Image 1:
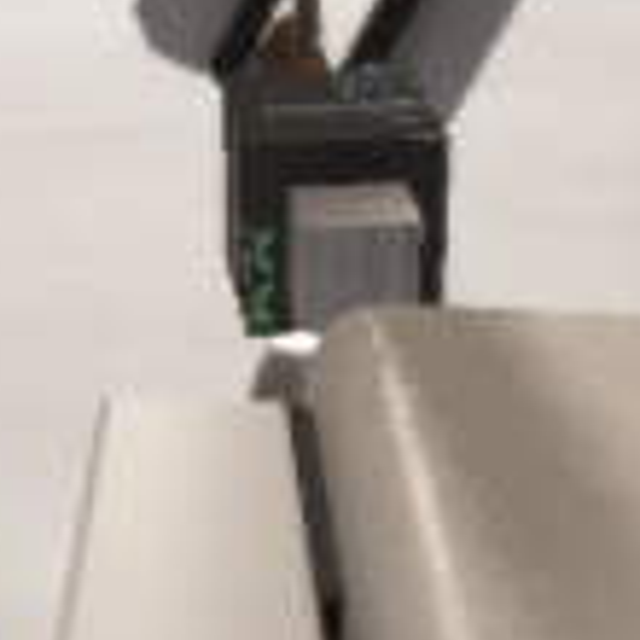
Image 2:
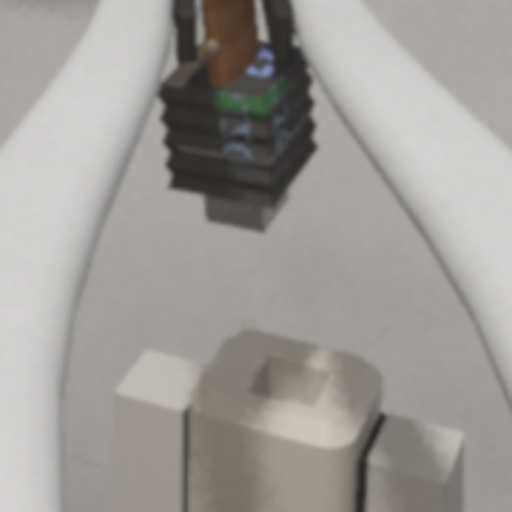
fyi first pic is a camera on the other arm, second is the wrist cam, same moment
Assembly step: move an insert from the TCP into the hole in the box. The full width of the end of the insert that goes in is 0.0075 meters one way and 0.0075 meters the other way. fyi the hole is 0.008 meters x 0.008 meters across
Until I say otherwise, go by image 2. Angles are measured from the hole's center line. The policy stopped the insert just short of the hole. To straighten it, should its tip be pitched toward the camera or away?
Its tip should be pitched toward the camera.
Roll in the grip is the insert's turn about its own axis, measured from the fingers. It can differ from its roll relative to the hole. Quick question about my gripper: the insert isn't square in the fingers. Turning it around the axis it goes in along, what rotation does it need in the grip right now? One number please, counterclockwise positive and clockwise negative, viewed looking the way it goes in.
28°
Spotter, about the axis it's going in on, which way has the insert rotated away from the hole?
Clockwise
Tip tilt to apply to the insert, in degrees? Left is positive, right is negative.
+6°
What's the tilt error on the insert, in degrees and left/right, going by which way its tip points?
6° right
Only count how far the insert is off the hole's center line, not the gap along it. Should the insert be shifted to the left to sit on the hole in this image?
No
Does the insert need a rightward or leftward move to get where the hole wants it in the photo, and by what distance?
Rightward, 5.4 mm
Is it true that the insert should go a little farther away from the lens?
No
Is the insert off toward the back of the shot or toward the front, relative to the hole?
Toward the back
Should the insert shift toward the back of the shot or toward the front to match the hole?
Toward the front
